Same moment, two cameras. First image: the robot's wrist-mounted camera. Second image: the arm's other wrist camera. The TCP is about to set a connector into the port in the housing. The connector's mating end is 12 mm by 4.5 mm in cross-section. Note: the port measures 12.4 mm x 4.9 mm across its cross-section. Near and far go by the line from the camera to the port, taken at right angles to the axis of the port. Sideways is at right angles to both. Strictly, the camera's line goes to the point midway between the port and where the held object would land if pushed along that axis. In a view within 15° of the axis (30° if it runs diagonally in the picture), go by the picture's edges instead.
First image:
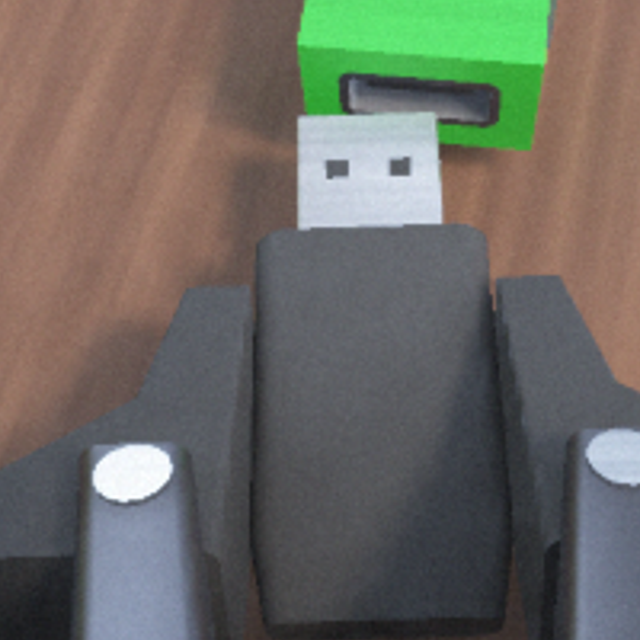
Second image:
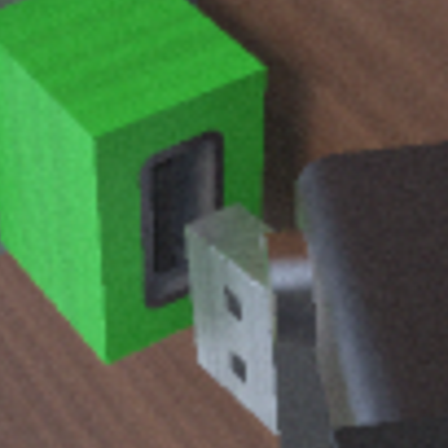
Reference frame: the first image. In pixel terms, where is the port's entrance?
[419, 100]
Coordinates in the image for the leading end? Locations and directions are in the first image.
[366, 126]
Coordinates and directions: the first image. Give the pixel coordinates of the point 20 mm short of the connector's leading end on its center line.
[374, 335]
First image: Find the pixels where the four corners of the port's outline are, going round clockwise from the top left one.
[348, 78], [491, 90], [488, 121], [350, 109]
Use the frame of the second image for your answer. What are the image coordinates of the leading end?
[217, 283]
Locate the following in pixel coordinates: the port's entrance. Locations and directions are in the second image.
[183, 222]
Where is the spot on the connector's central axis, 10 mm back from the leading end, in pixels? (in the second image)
[301, 354]
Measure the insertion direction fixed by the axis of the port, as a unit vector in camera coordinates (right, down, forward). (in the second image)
[-0.53, -0.55, 0.64]
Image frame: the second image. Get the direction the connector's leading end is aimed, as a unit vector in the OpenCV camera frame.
[-0.51, -0.43, 0.74]
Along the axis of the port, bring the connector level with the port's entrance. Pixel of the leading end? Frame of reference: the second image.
[196, 262]
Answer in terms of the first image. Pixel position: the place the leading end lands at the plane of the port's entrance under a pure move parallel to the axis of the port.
[370, 103]
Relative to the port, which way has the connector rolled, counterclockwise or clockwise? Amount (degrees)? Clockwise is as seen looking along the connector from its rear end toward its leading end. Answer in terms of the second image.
Clockwise, 1°
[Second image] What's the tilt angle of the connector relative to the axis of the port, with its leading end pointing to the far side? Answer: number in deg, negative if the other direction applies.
8
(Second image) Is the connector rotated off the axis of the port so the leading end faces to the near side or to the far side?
Far side
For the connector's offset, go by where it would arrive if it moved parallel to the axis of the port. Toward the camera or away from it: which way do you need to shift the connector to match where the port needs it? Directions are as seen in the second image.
Toward
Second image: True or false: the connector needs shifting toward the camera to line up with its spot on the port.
True
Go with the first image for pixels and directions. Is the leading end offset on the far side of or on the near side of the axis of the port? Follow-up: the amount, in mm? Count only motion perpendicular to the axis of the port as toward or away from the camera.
Far side, 1 mm
